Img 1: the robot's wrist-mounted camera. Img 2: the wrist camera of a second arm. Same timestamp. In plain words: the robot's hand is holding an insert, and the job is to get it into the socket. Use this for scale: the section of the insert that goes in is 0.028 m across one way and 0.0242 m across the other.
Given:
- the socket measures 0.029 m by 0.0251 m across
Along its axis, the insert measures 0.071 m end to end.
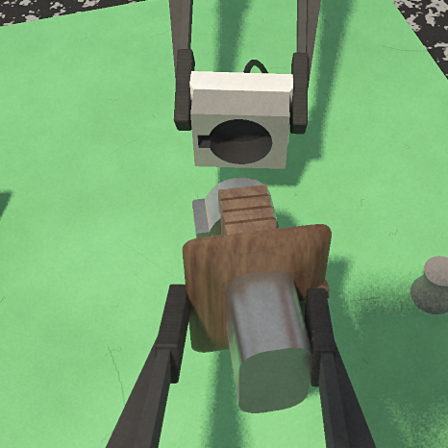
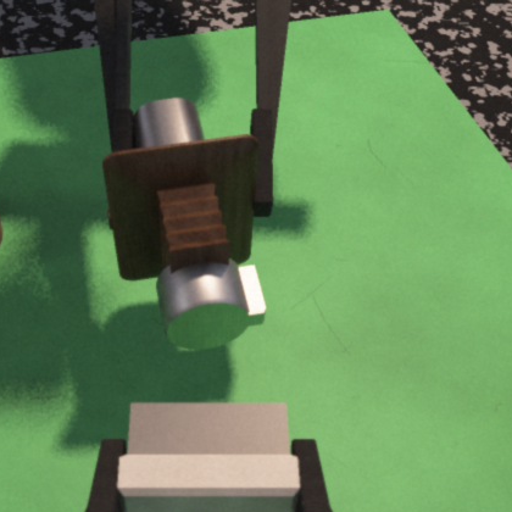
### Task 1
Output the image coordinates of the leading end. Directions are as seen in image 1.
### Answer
[237, 200]
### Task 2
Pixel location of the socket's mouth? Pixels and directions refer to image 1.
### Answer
[240, 142]
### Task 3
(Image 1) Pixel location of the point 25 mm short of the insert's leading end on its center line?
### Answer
[248, 255]
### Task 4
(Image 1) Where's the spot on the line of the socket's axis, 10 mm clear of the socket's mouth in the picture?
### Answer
[239, 161]
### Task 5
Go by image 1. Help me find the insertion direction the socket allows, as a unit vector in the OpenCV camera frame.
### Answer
[0.00, -0.76, 0.65]
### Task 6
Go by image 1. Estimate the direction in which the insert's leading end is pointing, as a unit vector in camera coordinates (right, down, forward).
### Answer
[-0.18, -0.70, 0.69]
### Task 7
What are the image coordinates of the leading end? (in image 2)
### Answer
[208, 327]
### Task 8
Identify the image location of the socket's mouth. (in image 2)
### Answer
[208, 433]
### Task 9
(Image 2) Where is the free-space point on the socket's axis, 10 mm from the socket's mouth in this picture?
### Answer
[208, 399]
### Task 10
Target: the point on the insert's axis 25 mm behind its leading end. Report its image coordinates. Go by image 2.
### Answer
[192, 254]
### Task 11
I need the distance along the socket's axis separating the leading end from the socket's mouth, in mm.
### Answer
31.4
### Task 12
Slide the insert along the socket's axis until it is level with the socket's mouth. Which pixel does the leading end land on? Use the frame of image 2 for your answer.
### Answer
[208, 428]
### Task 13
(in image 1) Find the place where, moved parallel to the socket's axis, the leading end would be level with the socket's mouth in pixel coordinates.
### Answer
[240, 137]
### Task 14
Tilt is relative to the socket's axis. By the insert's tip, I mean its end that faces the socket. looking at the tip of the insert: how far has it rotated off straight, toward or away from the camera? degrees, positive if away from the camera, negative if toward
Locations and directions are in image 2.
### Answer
+5°
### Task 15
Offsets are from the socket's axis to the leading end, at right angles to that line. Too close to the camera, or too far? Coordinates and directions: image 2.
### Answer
Too close.
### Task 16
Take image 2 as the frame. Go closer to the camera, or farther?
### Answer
Farther.
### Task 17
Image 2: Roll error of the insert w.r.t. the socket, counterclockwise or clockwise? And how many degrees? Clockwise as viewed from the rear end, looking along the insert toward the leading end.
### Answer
0 degrees
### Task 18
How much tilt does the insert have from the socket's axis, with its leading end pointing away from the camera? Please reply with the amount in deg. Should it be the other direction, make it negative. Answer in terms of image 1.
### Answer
+5
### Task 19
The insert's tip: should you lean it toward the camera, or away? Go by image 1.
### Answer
toward
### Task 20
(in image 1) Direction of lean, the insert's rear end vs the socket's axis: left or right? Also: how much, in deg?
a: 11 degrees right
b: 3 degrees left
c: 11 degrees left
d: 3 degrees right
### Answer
a
